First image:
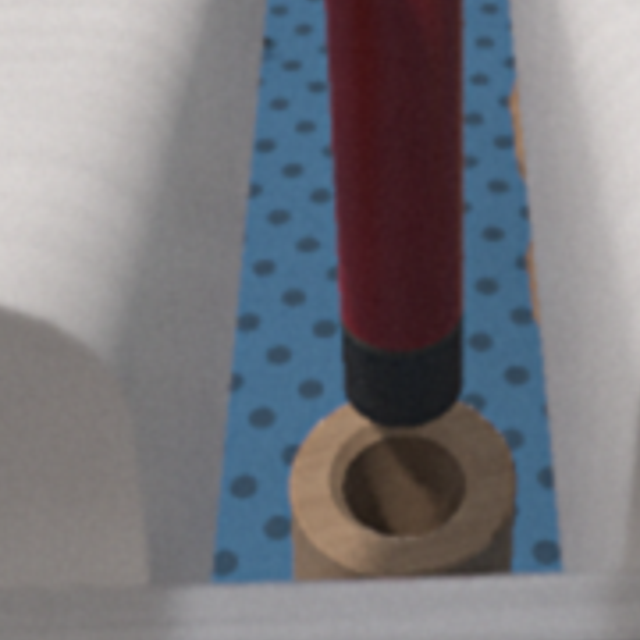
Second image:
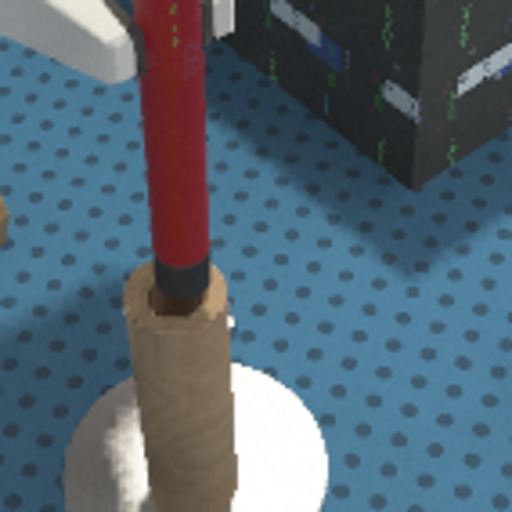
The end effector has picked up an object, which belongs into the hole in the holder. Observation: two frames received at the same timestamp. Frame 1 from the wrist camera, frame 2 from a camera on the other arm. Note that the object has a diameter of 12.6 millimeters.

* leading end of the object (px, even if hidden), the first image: (404, 387)
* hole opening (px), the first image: (404, 476)
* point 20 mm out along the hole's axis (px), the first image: (405, 336)
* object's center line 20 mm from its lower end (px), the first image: (400, 242)
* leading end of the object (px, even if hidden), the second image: (183, 280)
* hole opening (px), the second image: (175, 292)
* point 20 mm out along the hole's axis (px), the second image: (169, 233)
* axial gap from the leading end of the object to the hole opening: 0.0083 m
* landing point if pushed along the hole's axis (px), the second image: (185, 304)
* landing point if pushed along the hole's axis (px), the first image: (403, 442)

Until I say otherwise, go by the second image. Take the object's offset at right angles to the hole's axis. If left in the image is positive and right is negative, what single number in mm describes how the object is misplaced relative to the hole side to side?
-2.0 mm

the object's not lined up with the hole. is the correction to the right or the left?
to the left

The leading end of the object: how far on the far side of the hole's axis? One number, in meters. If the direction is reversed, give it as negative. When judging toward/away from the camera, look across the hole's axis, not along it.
-0.0038

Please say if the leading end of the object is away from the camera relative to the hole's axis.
no

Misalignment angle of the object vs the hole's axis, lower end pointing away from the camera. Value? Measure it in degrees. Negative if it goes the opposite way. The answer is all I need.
0

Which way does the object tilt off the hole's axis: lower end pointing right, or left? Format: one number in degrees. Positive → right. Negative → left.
-1

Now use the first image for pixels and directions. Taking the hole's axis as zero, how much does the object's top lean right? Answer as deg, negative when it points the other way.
-1
